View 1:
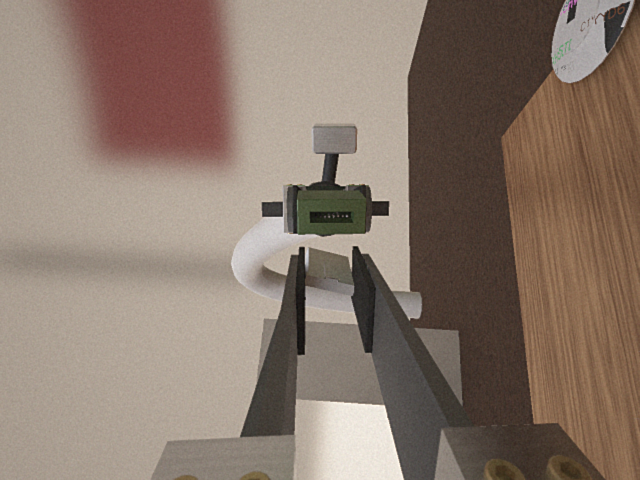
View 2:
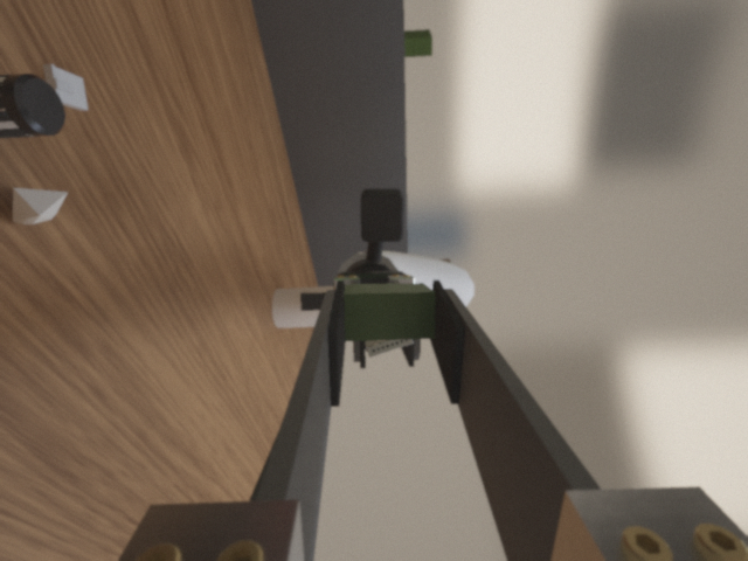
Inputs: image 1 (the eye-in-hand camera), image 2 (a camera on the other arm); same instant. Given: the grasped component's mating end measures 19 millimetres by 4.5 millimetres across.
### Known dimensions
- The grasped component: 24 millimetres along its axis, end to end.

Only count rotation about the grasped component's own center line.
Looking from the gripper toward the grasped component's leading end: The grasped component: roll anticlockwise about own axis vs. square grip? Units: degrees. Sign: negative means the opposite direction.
-16.4
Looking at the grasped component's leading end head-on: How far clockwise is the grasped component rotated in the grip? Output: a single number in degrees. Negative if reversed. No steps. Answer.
-16.4
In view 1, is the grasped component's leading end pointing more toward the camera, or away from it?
Away
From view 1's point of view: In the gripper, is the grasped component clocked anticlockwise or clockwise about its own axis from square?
Clockwise
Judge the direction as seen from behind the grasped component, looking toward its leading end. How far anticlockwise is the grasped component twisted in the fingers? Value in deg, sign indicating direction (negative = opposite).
-16.4
